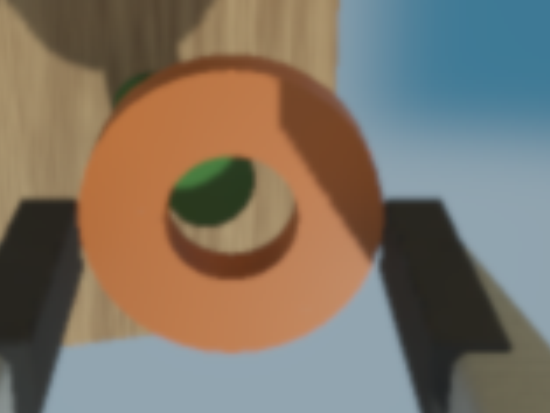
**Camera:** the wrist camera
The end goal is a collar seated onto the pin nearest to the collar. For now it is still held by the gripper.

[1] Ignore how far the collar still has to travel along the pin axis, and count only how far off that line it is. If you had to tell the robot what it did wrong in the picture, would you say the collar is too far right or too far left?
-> I'd say it's too far right.
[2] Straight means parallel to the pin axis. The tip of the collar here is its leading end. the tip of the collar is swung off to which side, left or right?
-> right
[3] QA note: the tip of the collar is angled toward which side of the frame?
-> Right
